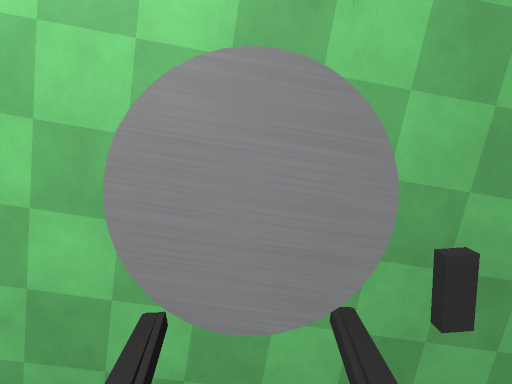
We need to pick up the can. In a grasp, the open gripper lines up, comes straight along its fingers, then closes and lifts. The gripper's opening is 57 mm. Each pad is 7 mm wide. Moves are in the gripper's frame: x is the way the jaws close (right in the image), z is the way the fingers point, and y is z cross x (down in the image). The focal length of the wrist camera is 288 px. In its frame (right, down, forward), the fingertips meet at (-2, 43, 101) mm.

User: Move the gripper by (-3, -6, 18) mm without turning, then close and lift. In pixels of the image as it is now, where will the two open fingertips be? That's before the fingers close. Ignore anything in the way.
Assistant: (169, 271) and (313, 267)

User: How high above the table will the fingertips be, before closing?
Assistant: 73 mm

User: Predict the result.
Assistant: It slips out as the fingers close.
